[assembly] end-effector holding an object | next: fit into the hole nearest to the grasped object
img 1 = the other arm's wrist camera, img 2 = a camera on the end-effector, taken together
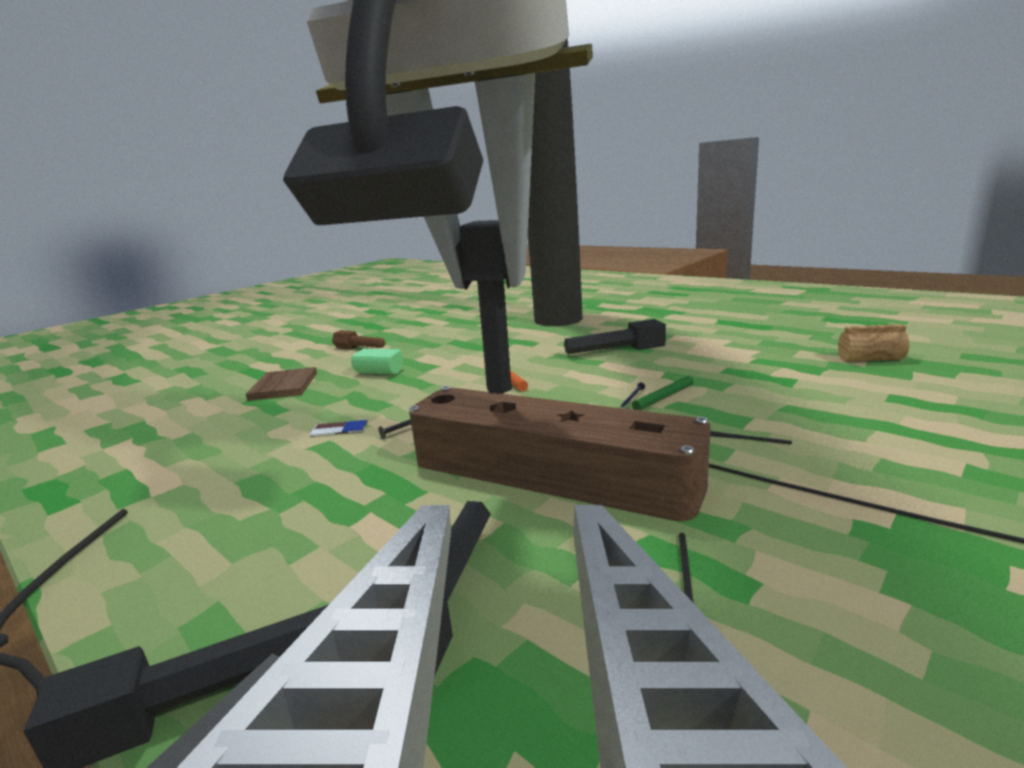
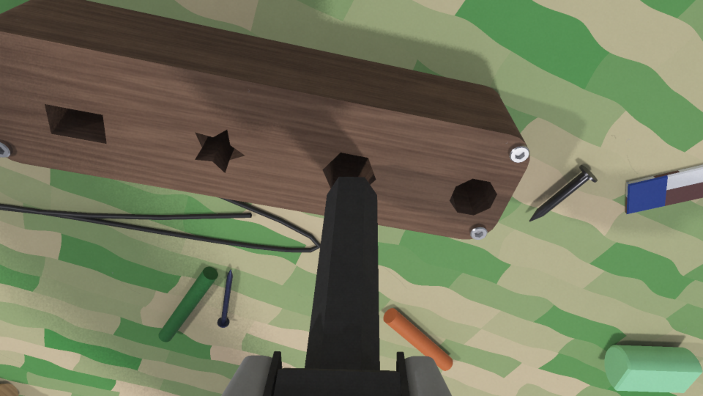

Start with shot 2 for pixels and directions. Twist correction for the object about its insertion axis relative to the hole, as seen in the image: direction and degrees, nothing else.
clockwise 13°

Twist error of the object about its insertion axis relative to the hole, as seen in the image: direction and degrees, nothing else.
counterclockwise 13°

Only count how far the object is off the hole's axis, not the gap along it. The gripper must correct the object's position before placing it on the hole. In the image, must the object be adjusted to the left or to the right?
To the left
